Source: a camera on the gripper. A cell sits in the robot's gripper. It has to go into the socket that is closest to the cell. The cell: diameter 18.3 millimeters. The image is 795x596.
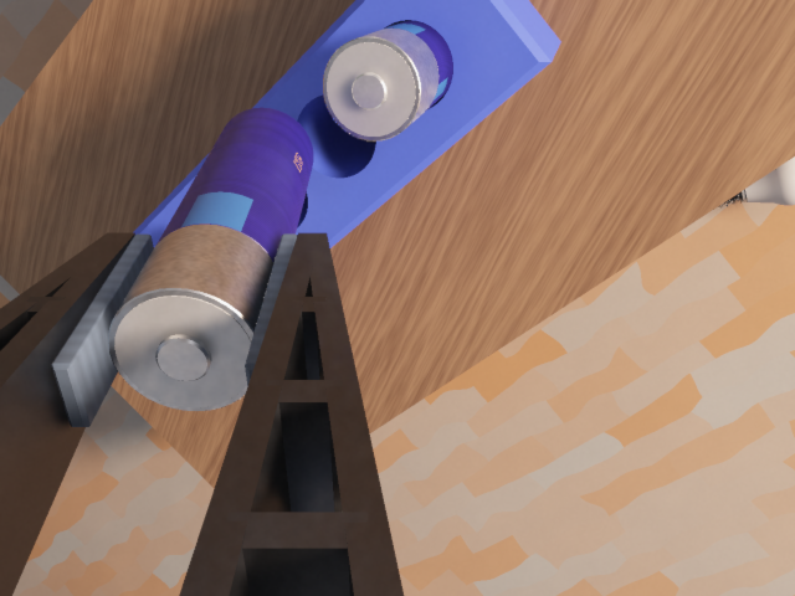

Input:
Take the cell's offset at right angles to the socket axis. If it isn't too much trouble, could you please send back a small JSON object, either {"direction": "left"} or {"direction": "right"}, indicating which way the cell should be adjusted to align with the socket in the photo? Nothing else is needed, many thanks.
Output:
{"direction": "right"}
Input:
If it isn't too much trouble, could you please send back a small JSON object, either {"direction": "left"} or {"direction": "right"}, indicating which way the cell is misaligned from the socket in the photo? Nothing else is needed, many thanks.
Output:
{"direction": "left"}
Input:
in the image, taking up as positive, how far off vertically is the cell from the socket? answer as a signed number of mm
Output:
+2.9 mm
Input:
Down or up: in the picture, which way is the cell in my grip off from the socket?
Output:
up
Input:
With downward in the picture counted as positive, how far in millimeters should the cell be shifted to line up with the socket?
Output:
+2.9 mm
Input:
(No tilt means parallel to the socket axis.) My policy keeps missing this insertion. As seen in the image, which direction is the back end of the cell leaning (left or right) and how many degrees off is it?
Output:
Right, 14 degrees
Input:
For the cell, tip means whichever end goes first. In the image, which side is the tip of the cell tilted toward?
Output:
Left
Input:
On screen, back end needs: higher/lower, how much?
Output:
Higher, 7°
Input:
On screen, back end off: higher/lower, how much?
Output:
Lower, 7°
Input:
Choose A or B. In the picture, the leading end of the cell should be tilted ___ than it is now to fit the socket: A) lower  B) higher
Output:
A
